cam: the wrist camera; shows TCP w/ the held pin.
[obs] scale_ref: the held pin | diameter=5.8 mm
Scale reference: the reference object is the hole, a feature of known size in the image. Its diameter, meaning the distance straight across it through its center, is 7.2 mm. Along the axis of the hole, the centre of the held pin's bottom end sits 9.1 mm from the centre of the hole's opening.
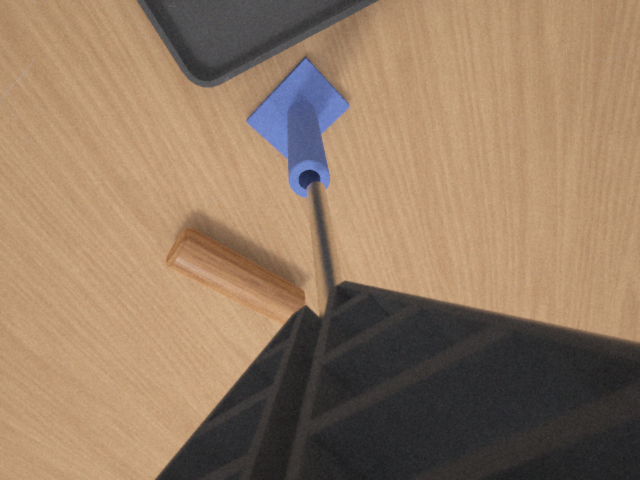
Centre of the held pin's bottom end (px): [316, 189]
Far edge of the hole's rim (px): [310, 189]
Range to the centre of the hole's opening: 13.1 cm
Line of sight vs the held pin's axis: 28°
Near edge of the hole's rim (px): [308, 169]
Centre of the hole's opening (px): [309, 179]
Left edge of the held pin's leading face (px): [306, 191]
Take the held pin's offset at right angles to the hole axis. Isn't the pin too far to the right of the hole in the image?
Yes
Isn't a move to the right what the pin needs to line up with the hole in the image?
No
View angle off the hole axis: 27°
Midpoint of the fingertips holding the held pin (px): [328, 307]
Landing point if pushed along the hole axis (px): [314, 176]
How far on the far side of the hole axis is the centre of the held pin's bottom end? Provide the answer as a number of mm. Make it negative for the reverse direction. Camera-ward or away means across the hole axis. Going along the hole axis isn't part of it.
-1.1
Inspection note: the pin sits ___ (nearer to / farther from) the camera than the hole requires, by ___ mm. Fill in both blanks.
Nearer to, 1.1 mm
